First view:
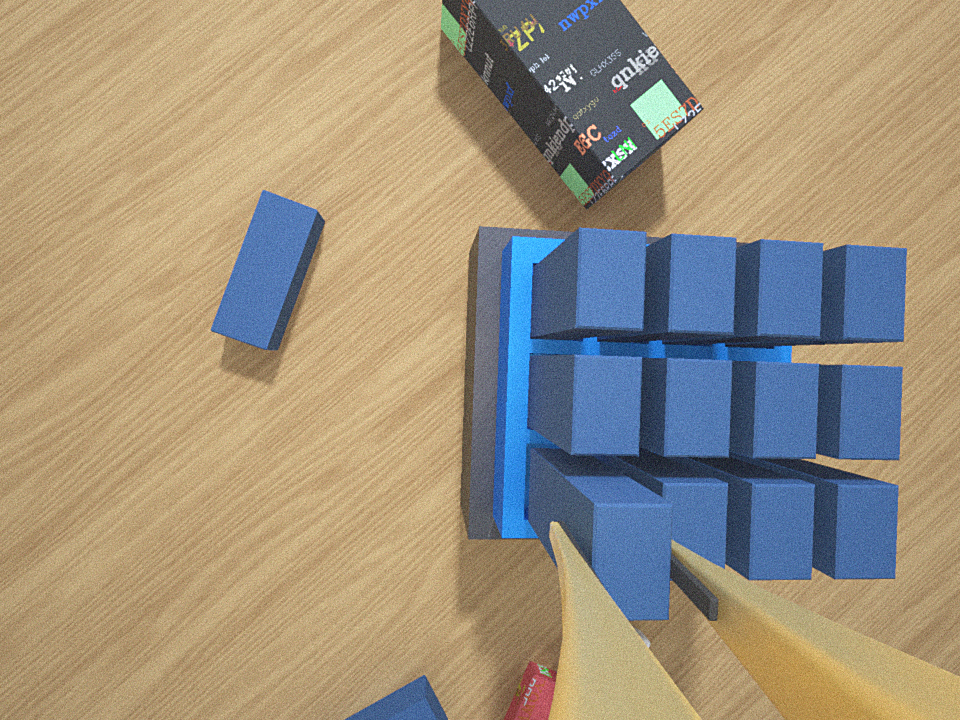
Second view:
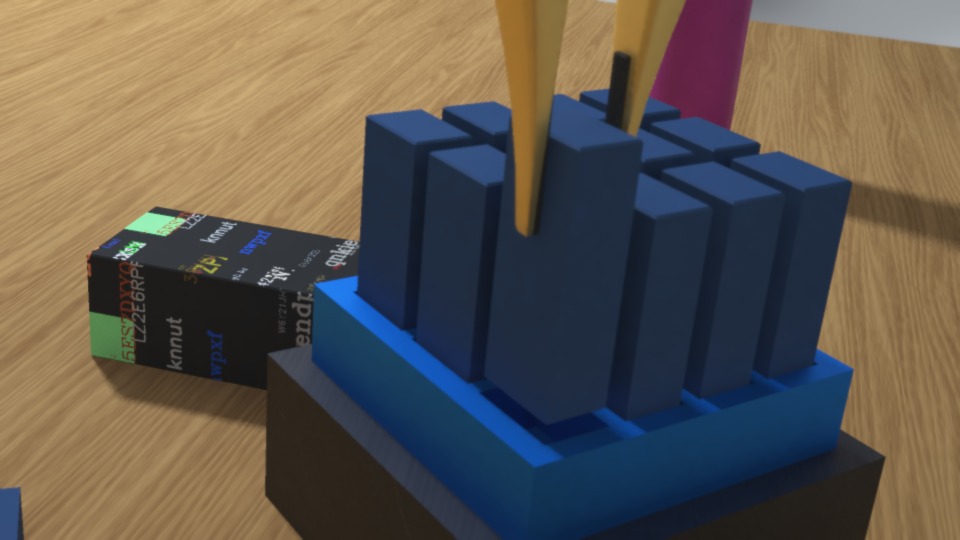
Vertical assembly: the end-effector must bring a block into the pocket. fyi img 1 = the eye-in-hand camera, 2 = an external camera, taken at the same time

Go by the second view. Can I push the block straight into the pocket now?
Yes. It's lined up and straight, so push it straight in.
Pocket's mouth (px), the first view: [551, 481]
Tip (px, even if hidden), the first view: [554, 484]
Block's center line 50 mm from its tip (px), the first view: [603, 533]
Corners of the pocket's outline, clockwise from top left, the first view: [526, 443], [579, 444], [577, 520], [523, 519]
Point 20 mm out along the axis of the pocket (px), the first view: [567, 497]
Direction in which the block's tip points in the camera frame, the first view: [-0.10, -0.01, 1.00]
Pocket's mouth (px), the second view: [543, 409]
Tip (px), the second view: [543, 393]
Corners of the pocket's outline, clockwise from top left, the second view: [478, 392], [542, 376], [609, 426], [544, 445]
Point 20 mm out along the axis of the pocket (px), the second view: [551, 336]
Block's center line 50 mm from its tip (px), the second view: [566, 203]
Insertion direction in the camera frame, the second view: [-0.08, 0.91, 0.40]
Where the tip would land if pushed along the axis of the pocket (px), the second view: [541, 409]
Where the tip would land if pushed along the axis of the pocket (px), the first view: [551, 481]

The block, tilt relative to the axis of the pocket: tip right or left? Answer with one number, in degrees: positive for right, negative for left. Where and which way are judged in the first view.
0
